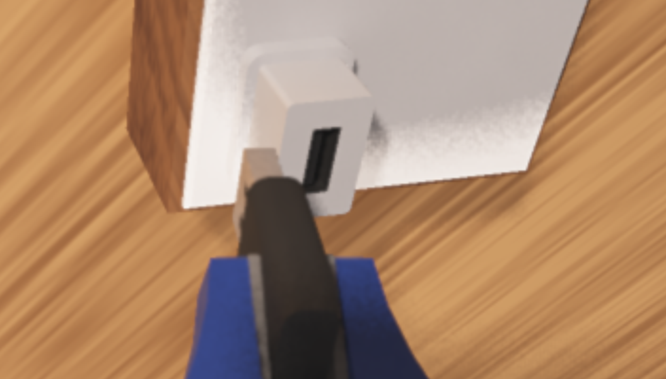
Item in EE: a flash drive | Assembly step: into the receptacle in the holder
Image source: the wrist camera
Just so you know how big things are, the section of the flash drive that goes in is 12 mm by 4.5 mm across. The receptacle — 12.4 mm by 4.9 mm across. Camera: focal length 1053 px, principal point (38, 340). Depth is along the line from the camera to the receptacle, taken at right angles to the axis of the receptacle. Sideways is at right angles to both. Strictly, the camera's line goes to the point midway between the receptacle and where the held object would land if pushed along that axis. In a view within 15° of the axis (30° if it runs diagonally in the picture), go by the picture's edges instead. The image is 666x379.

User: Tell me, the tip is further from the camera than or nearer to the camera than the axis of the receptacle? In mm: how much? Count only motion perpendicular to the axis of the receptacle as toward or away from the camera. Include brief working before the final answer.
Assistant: Tip at (253, 183), receptacle at (320, 161)
Gap along the axis ≈ 17.7 mm
Pushed straight in, it lands at (214, 120)
Its miss has a component of 94.0 px nearer to the camera
Scale that way ≈ 4.97 px/mm
Offset = 94.0 / 4.97 = 18.9 mm
So: 18.9 mm nearer
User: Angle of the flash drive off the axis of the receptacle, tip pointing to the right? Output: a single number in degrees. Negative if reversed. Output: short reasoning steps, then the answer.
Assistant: Tip at (253, 183)
30 mm back along its center line: (291, 323)
If it were straight, that would be at (337, 320)
The difference has a component of 39.2 px to the left
At about 8.55 px/mm, that's 39.2 / 8.55 = 4.6 mm
Its tail end leans asin(4.6 / 30) = 9° that way, so its tip points to the right
So: 9
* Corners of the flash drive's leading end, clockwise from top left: (242, 146), (275, 146), (263, 218), (232, 218)
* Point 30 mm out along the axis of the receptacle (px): (402, 274)
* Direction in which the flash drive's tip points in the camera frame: [0.00, -0.67, 0.74]
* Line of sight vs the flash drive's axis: 35°
